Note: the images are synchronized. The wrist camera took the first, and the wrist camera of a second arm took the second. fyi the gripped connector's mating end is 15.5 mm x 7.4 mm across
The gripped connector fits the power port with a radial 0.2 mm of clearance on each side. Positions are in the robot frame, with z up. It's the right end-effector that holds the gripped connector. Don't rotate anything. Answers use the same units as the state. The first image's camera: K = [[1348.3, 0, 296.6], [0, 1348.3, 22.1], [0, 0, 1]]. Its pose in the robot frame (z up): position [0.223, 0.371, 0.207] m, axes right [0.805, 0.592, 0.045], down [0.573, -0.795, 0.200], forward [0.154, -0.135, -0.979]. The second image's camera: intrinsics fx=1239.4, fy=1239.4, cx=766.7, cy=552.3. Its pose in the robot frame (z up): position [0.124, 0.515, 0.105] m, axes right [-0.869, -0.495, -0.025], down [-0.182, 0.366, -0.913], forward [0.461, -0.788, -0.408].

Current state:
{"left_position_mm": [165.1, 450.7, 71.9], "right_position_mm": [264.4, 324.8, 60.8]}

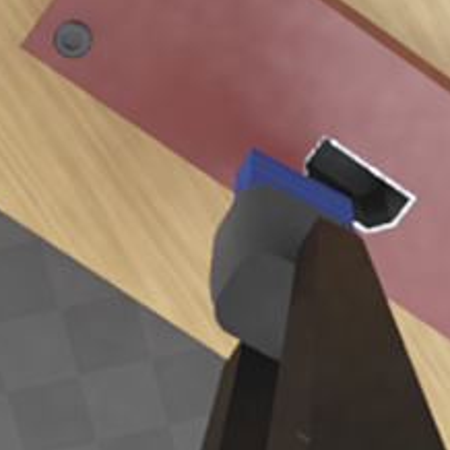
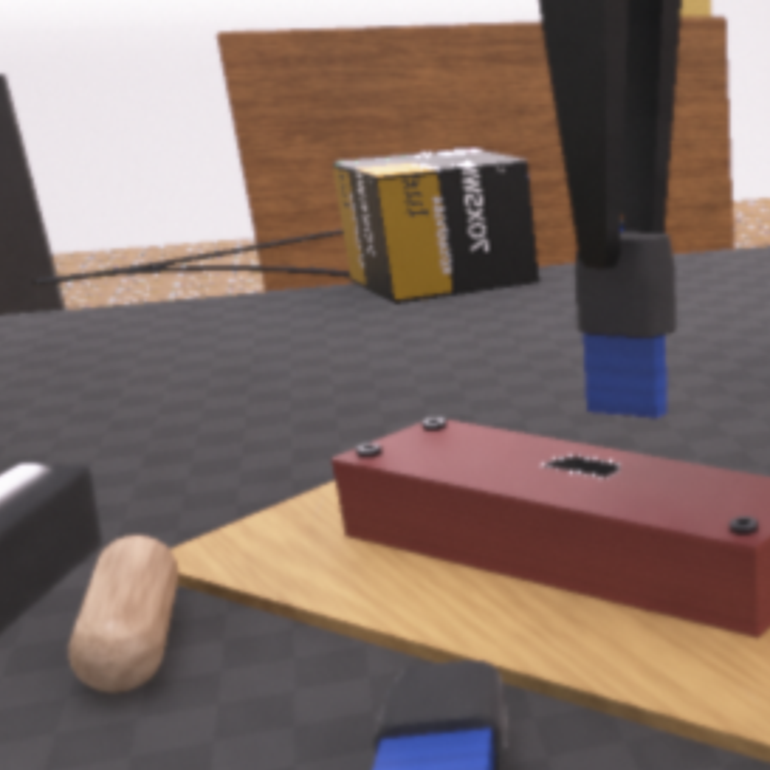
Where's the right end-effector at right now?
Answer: [264.4, 324.8, 60.8]
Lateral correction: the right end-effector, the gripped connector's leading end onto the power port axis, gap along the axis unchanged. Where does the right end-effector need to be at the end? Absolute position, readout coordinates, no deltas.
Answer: [274.3, 328.0, 60.8]
